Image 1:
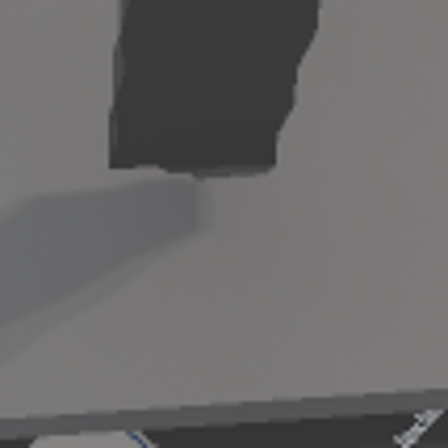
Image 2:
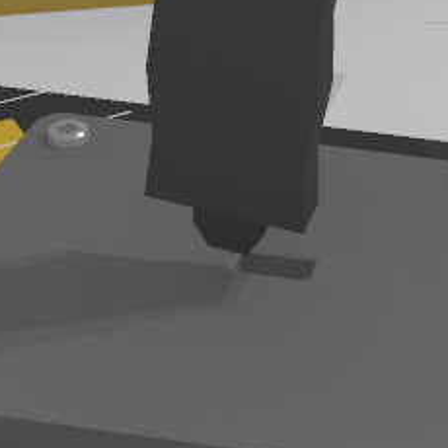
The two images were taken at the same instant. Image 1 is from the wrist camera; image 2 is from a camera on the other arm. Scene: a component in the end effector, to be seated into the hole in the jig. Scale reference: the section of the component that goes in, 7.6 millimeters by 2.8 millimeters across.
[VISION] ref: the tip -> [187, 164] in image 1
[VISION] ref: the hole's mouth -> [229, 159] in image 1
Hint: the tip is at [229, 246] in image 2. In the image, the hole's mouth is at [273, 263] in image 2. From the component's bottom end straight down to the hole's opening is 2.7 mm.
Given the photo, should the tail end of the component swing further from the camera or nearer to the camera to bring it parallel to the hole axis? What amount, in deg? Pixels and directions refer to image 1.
0 deg
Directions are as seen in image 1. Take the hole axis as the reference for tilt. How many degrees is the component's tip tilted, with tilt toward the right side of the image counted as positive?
-6°
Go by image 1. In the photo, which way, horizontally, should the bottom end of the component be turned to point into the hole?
Right
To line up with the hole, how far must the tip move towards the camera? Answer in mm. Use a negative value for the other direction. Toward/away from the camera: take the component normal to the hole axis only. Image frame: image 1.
-1
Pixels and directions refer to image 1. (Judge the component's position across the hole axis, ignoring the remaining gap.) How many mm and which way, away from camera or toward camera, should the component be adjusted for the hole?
1 mm away from the camera.
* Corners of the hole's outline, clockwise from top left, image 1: [188, 146], [268, 139], [270, 171], [190, 178]
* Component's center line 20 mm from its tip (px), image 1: [202, 84]
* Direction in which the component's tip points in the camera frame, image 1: [0.03, 0.23, 0.97]
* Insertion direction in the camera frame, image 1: [0.14, 0.23, 0.96]
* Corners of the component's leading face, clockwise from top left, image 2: [212, 236], [252, 246], [247, 255], [206, 245]
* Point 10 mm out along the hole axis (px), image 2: [271, 187]
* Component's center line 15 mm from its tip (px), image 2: [237, 128]
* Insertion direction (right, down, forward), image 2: [-0.07, 0.83, 0.56]
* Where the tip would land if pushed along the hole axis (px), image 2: [230, 265]
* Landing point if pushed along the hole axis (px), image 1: [188, 174]
